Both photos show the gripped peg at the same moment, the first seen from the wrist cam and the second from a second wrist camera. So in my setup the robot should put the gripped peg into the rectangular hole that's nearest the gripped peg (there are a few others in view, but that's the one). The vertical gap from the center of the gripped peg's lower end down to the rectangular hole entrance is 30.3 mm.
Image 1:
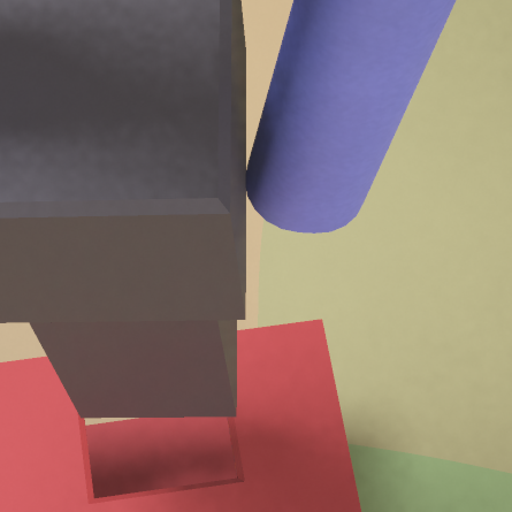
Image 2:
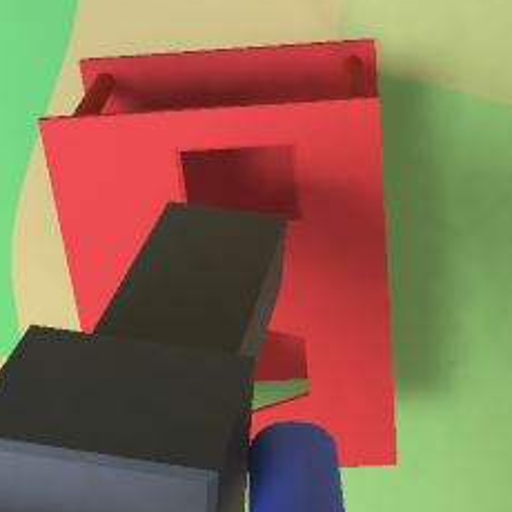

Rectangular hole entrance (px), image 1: (159, 439)
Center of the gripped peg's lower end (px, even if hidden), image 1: (160, 370)
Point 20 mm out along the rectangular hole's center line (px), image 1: (158, 401)
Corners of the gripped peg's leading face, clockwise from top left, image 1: (94, 331), (229, 330), (228, 411), (90, 412)
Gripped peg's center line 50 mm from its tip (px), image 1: (114, 230)
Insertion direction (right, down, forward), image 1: [-0.02, 0.45, 0.89]
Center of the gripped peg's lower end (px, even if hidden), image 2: (227, 241)
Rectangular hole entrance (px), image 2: (238, 184)
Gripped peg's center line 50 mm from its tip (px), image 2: (162, 386)
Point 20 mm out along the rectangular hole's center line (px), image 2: (230, 224)
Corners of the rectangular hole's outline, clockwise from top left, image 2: (179, 152), (290, 145), (297, 215), (189, 221)
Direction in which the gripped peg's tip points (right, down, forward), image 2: [0.13, -0.51, 0.85]
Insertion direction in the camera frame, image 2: [0.03, -0.50, 0.86]
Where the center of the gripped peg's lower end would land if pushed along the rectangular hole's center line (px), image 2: (240, 179)
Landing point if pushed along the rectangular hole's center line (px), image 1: (161, 432)

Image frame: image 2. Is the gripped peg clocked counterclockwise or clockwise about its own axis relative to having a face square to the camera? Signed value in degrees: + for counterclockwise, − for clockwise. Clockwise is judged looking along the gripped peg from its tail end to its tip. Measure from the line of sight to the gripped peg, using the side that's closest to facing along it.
18

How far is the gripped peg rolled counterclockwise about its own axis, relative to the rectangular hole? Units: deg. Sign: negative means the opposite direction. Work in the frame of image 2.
-10

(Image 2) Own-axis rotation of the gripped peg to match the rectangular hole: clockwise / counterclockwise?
Counterclockwise

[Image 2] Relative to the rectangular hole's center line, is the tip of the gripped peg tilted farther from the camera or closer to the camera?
Closer

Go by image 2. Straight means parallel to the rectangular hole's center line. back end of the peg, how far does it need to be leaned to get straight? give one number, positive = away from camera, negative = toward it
-2°

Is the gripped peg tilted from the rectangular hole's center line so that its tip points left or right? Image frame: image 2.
Right

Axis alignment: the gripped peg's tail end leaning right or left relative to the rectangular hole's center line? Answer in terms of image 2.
Left

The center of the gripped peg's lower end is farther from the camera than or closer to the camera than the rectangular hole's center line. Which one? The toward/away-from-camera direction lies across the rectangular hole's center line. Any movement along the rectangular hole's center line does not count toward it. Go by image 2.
Closer

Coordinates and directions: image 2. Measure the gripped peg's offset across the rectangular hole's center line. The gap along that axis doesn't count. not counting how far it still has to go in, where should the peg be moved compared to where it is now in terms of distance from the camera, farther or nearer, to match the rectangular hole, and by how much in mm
farther, 1.3 mm

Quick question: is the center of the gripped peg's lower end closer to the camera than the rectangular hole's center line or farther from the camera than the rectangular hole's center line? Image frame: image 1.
Farther

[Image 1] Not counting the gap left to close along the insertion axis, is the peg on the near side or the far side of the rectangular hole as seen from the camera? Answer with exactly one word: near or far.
far
